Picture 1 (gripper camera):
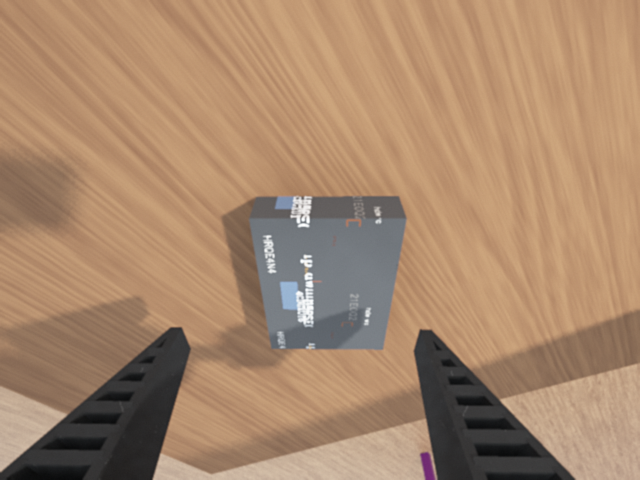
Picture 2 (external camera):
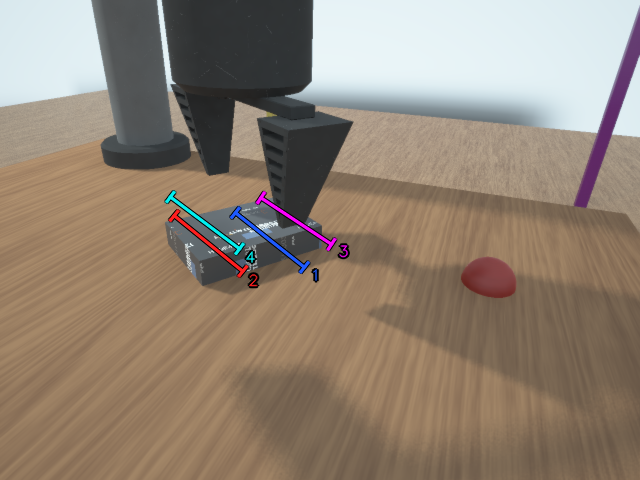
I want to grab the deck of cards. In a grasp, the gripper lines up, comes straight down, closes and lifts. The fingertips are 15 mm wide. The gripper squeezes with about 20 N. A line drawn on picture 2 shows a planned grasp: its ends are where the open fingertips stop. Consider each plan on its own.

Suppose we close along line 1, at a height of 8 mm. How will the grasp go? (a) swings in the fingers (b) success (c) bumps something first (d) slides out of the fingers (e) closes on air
b

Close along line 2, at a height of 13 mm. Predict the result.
It's held firmly, and lifts cleanly.
